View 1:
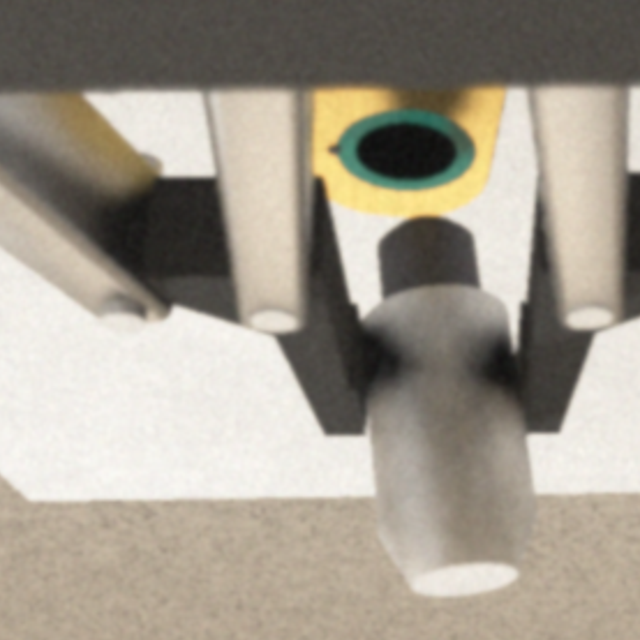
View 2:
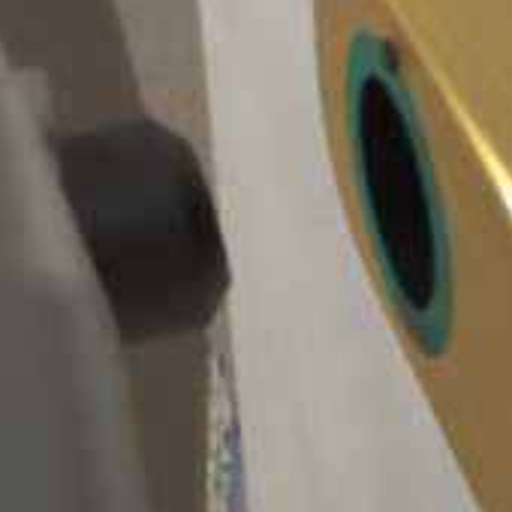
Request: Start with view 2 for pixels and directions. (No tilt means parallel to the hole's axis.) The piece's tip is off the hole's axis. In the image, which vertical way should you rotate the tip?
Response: Down
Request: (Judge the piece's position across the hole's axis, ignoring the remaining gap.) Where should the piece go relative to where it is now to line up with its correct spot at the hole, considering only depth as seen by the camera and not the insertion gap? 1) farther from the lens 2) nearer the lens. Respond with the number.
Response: 2
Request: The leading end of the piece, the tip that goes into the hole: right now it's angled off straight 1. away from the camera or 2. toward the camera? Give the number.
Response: 2
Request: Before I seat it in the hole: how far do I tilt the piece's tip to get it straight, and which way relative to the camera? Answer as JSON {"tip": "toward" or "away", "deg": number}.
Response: {"tip": "away", "deg": 2.4}
